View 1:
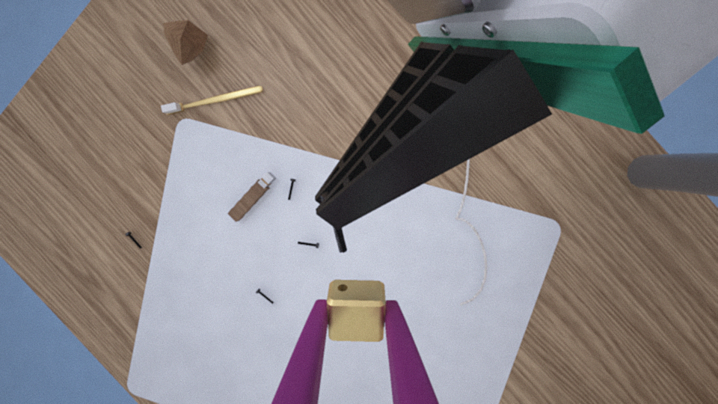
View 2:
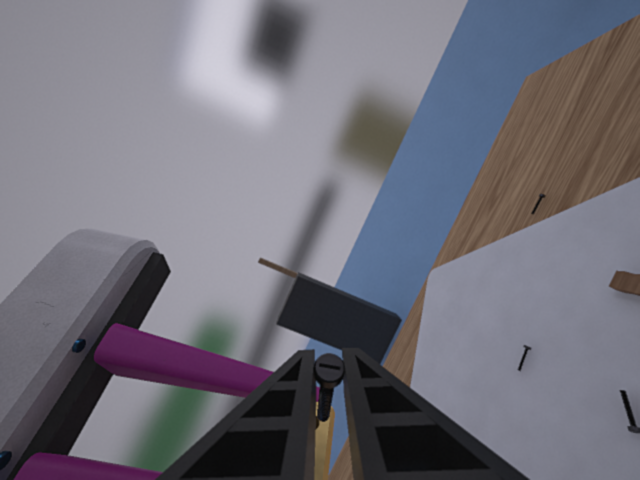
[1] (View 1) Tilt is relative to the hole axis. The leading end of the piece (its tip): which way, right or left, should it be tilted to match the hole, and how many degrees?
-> Left, 11°
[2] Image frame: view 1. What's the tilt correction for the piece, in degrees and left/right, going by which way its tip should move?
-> 11° left
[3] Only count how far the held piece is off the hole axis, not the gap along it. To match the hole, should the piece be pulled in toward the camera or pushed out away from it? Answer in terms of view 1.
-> Pulled in
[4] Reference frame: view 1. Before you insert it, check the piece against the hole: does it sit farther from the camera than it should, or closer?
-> Farther
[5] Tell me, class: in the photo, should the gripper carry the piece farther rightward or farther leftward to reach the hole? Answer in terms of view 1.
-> It should carry it farther leftward.
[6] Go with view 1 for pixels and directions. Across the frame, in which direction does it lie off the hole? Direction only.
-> right
